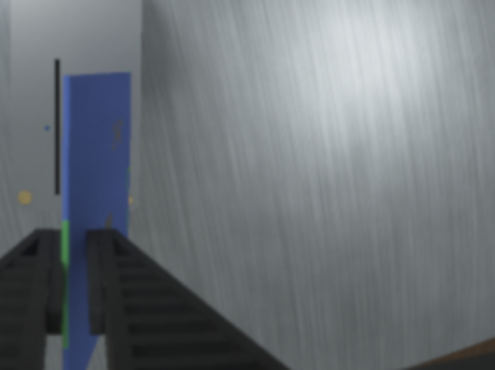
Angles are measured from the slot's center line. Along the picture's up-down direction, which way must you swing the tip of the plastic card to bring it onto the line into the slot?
Upward
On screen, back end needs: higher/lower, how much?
Lower, 3°
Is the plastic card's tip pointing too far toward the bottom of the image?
Yes
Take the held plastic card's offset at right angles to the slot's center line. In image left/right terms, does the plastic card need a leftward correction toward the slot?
Yes
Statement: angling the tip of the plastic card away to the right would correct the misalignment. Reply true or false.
false
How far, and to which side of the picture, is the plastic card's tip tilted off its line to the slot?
6° to the right
